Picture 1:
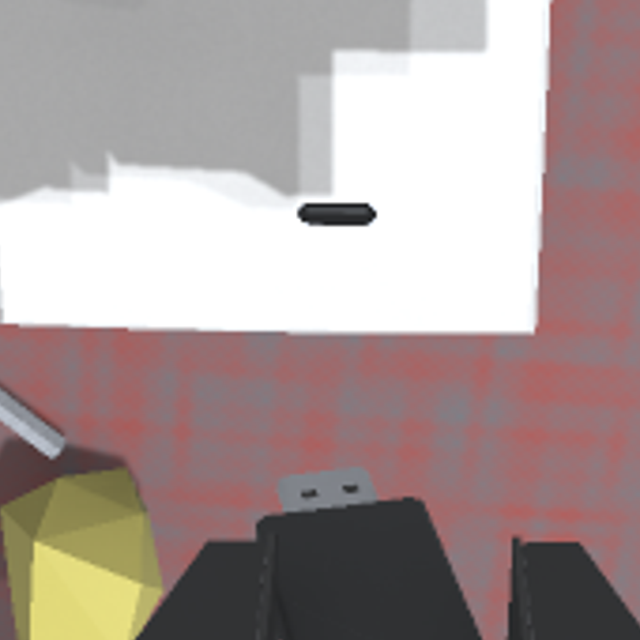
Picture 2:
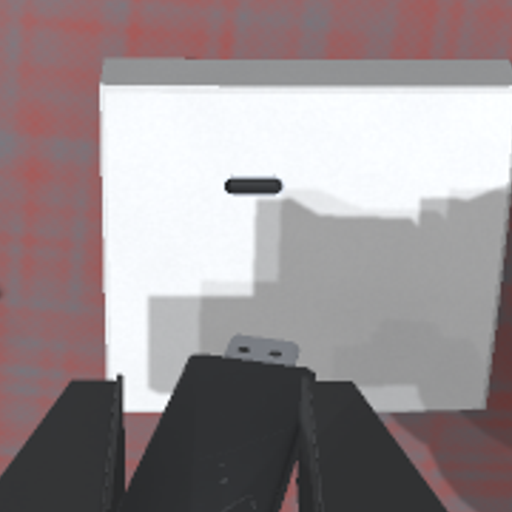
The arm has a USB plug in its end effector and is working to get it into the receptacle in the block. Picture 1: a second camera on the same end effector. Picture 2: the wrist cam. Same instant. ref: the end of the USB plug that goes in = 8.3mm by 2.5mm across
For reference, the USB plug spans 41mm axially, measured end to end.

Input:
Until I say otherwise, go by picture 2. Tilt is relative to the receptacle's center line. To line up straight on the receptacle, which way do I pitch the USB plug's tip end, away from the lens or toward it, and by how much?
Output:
Toward the lens, 2°
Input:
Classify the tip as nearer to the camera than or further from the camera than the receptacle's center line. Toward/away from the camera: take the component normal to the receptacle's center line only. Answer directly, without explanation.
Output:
Nearer
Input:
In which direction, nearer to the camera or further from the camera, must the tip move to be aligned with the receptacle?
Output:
Further
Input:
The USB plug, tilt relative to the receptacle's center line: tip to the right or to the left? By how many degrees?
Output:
Right, 13 degrees
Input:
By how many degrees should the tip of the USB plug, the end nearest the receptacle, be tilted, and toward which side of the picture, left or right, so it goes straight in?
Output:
13° to the left
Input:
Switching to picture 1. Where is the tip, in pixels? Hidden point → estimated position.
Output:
(322, 480)
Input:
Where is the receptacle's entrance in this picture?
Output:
(337, 213)
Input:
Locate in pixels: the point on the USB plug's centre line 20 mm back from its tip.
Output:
(373, 625)
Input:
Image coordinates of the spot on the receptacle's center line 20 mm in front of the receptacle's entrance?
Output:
(331, 306)
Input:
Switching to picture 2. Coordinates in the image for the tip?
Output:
(265, 345)
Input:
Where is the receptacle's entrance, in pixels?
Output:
(253, 186)
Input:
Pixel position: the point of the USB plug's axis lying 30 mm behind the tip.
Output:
(203, 501)
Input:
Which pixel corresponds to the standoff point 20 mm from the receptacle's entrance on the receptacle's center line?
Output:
(257, 255)
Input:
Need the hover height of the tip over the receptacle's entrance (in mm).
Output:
45.8 mm
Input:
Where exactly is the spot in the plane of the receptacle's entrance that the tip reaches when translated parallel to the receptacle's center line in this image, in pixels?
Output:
(254, 168)
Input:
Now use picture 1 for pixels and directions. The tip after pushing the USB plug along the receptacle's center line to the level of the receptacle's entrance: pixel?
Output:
(336, 236)
